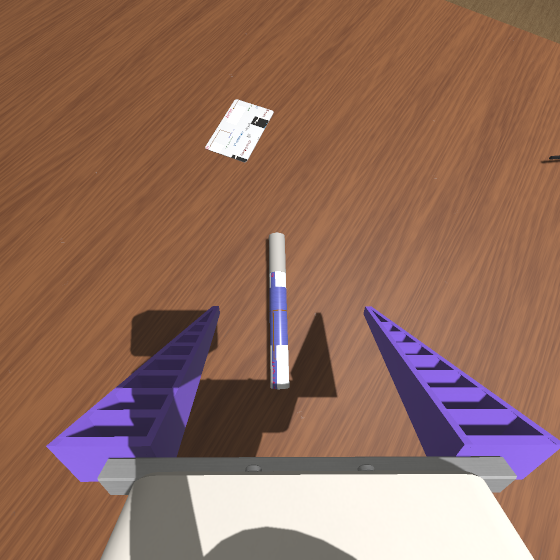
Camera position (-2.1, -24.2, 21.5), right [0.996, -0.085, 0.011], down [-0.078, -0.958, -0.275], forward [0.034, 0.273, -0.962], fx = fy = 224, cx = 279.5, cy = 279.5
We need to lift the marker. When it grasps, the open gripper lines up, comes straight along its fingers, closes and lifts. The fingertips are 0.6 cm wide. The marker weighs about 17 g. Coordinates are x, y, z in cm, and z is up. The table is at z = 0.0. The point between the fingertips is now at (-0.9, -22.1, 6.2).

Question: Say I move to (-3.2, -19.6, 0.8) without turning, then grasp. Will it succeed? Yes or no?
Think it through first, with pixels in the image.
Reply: Open fingertips: (208, 294) and (313, 294)
Their height above the table: 0.8 cm
Way in: clear.
The fingers overlap it by 1.4 cm from their tips.
Width at the pads: 1.6 cm
Once gripped, the pads press on it about 10° from head-on.
Weight: about 17 g
Center of mass: (278, 304)
The pads can hold that.
Answer: Yes

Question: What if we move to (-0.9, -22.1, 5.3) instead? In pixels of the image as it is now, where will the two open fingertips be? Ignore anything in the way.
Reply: (222, 311) and (359, 312)

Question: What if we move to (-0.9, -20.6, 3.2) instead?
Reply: (228, 297) and (347, 298)

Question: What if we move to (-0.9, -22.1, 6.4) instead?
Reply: (218, 309) and (365, 309)

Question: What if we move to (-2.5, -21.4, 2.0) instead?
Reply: (212, 310) and (326, 310)
